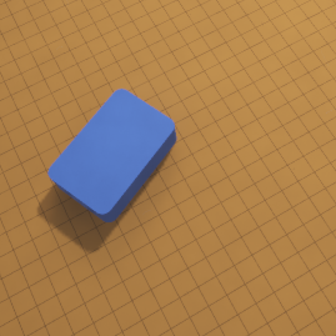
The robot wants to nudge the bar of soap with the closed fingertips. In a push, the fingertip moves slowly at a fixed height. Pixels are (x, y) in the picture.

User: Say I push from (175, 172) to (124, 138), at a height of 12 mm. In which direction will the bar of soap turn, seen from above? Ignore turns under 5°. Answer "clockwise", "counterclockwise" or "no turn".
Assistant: counterclockwise
